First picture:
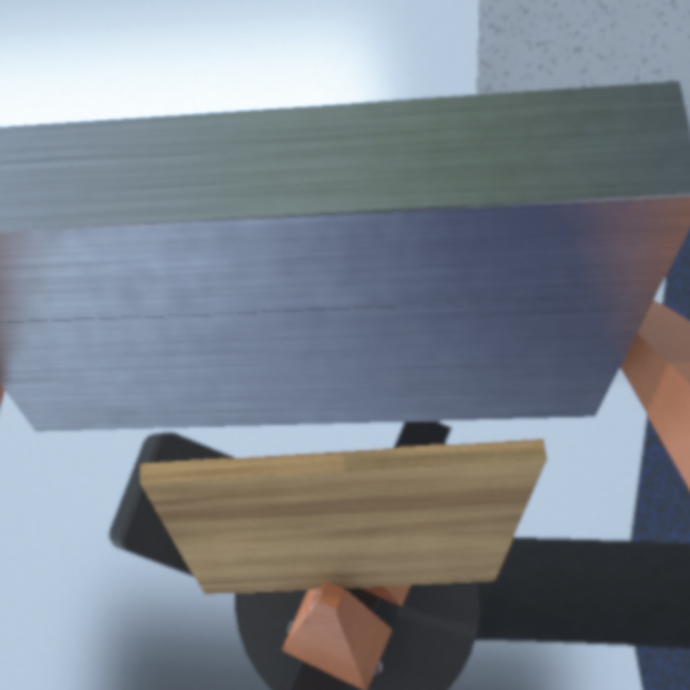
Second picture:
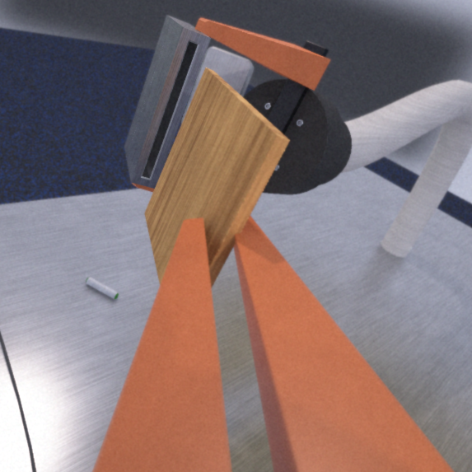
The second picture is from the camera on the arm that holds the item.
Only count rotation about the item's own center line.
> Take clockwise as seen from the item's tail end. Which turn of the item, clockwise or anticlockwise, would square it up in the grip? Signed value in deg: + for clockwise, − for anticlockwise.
-28
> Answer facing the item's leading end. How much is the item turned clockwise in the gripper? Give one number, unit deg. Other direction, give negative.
-28
